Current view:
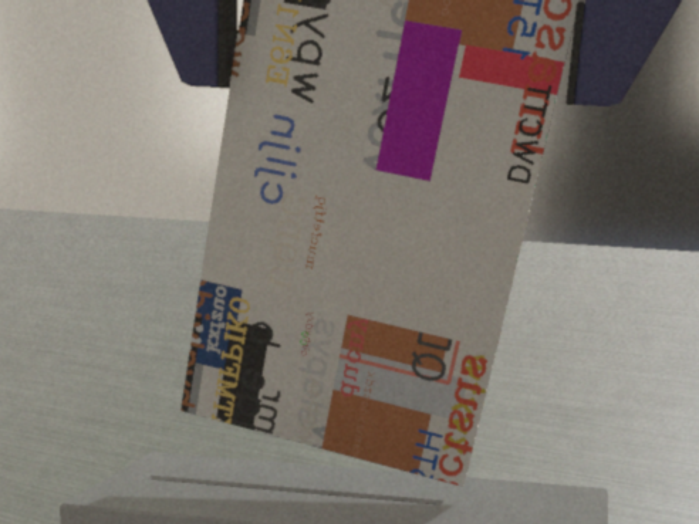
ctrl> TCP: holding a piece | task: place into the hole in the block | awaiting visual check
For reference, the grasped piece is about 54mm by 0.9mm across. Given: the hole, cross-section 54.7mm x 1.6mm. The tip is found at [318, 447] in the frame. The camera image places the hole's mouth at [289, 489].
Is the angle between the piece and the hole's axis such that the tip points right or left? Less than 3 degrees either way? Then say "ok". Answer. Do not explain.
left
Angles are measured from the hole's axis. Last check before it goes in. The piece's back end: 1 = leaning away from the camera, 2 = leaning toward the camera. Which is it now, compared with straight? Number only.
2
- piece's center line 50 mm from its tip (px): [372, 166]
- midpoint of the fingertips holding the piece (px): [391, 96]
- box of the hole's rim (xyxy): [151, 476, 436, 503]
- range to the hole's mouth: 17.7 cm
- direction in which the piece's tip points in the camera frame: [-0.19, 0.95, 0.26]
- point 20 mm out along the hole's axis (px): [289, 380]
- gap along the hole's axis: 8 mm
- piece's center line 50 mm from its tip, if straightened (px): [318, 161]
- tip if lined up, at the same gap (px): [289, 449]
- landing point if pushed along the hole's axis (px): [317, 487]
